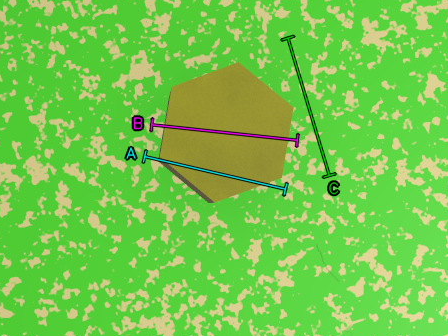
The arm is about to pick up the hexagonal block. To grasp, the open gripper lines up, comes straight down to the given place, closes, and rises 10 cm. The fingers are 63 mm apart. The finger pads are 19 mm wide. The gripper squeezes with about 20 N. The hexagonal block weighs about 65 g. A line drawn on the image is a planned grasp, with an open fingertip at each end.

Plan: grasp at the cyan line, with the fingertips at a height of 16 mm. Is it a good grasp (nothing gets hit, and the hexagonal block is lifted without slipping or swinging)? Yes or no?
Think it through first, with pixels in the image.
Open fingertips: (144, 156) and (285, 189)
Way in: clear.
The fingers overlap it by 15 mm from their tips.
Width at the pads: 51 mm
Once gripped, the pads press on it head-on.
Weight: about 65 g
Center of mass: (223, 135), 17 mm horizontally from the middle of where it's gripped
The pads can hold that.
Answer: Yes
